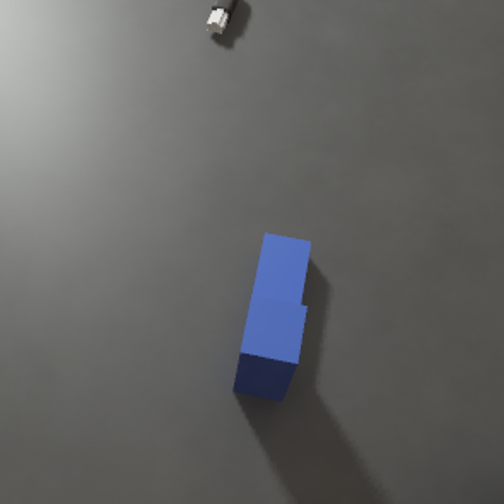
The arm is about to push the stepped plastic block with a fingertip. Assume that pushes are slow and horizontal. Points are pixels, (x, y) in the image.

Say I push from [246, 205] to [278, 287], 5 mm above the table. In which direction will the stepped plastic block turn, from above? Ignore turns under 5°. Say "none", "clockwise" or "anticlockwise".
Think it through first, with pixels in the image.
In the image, it goes mostly down.
The center of mass is at [271, 328]. Projected to the push's height, it's at [268, 340].
The push's line passes right of the center of mass.
Pushing down, right of the center of mass, turns it clockwise.
Answer: clockwise
